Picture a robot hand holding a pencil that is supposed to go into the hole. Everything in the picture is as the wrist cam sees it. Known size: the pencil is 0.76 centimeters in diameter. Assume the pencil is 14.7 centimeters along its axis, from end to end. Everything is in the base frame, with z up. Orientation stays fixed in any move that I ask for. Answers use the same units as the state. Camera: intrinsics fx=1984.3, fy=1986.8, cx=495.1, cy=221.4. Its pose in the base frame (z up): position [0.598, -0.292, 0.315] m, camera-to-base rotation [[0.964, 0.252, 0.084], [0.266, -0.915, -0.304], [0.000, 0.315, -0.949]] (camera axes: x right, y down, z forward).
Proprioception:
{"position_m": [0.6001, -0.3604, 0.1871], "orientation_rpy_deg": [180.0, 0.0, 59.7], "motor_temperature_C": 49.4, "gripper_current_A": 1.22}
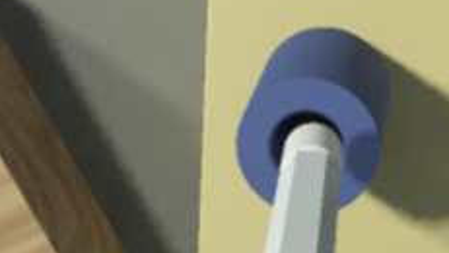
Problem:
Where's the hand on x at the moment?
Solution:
0.6001

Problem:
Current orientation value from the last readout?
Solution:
[180.0, 0.0, 59.7]
